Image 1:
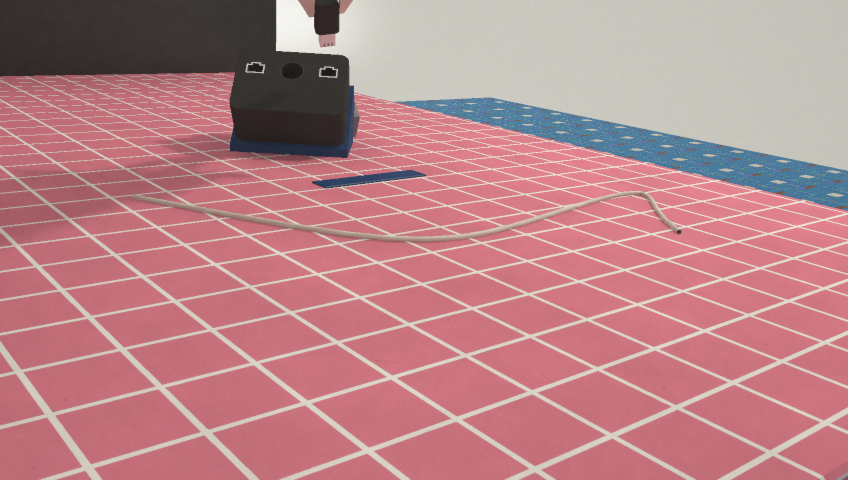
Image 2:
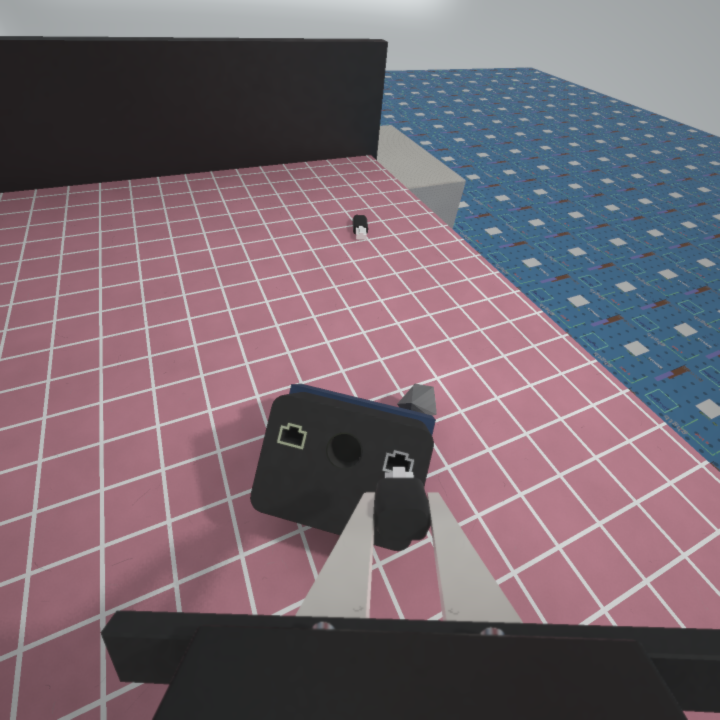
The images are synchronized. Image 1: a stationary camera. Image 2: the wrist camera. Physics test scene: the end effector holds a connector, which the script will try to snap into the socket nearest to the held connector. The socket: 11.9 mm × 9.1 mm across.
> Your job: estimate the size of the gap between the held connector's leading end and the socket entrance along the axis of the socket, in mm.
30 mm
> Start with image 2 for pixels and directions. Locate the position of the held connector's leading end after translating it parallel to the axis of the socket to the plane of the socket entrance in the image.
(398, 463)
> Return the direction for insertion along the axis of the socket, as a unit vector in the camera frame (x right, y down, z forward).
[0.10, 0.04, 0.99]
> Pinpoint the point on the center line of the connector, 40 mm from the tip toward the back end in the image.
(402, 520)
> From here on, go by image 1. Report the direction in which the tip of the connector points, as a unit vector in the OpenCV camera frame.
[-0.09, 0.51, 0.85]
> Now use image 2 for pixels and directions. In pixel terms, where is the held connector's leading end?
(399, 479)
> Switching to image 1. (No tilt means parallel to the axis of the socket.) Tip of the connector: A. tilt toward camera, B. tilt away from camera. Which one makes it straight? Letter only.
A
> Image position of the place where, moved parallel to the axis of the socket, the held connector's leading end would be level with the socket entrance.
(328, 72)
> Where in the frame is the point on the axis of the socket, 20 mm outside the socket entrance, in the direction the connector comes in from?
(327, 54)
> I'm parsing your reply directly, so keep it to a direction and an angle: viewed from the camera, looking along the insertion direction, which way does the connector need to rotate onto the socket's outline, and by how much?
clockwise 15°
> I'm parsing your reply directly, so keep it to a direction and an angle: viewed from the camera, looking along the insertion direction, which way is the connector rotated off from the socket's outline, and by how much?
counterclockwise 15°
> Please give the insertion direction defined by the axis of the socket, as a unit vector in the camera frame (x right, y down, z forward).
[-0.06, 0.55, 0.83]
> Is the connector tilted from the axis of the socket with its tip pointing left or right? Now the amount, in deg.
Left, 1°
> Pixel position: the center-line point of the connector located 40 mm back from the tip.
(326, 3)
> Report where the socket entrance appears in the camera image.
(328, 73)
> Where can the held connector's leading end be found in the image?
(327, 43)
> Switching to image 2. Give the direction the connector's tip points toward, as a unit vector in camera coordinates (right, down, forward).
[0.08, -0.01, 1.00]
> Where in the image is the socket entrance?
(398, 465)
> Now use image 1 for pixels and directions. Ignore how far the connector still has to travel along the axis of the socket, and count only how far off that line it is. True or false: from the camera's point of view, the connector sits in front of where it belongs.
False
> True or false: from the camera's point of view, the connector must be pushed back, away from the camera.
False
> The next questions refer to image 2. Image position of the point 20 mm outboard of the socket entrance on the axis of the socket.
(398, 475)
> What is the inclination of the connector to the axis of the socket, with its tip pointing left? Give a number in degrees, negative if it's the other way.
+1
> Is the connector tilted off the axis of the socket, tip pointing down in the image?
No
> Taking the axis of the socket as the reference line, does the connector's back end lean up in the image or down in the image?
Down
